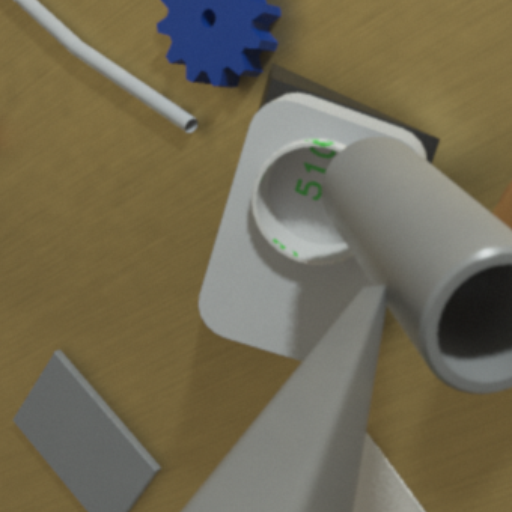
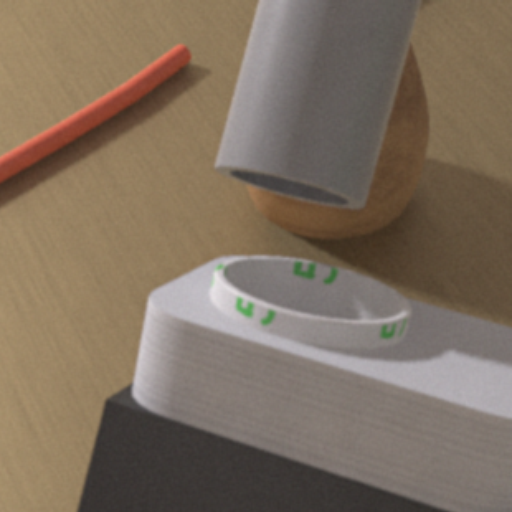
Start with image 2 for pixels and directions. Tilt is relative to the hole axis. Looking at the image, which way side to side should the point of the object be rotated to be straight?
Right

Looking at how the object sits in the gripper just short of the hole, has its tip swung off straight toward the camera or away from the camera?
Its tip has swung 20° toward the camera.

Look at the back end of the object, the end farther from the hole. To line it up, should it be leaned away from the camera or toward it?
Toward it

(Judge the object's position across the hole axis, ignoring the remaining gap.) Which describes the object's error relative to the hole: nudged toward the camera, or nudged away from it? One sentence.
It's nudged away from the camera.

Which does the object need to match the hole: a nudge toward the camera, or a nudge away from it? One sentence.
It needs a nudge toward the camera.

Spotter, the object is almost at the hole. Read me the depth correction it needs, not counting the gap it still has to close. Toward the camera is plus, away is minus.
+19.3 mm

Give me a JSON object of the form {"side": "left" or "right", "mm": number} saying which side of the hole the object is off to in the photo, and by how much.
{"side": "left", "mm": 9.0}
